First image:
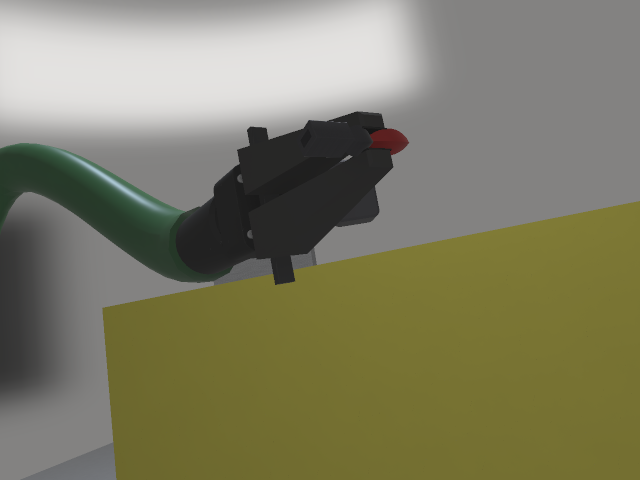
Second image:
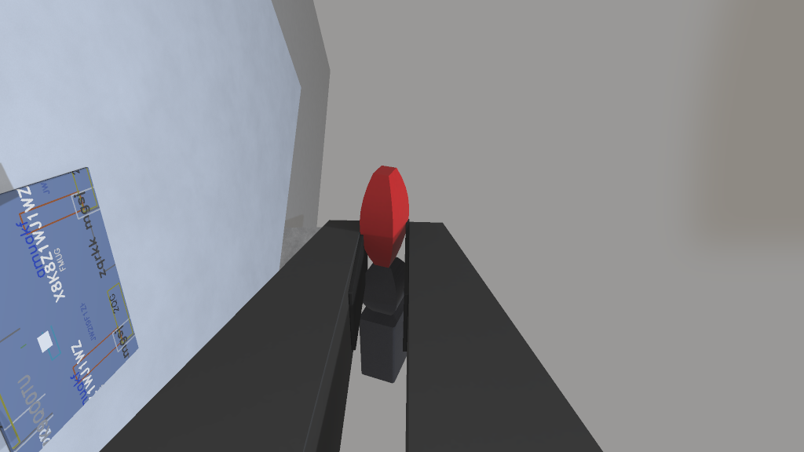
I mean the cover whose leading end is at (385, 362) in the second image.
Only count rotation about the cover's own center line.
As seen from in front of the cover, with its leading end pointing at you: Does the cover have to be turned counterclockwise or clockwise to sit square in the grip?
clockwise

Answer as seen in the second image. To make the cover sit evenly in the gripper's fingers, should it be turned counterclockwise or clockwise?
counterclockwise

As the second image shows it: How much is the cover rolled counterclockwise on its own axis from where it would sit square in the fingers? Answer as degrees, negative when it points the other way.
-19
